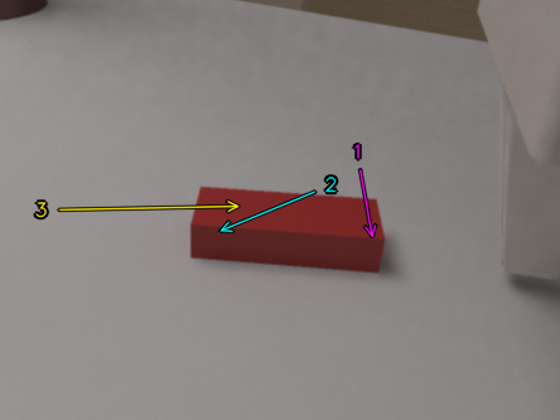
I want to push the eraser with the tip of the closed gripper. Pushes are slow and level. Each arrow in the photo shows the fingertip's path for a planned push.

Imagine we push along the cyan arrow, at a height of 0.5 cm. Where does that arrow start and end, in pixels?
From (314, 191) to (221, 230)

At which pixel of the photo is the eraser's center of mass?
(285, 227)

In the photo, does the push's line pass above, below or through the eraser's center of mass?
Above it

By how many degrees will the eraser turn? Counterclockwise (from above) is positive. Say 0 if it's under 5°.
19
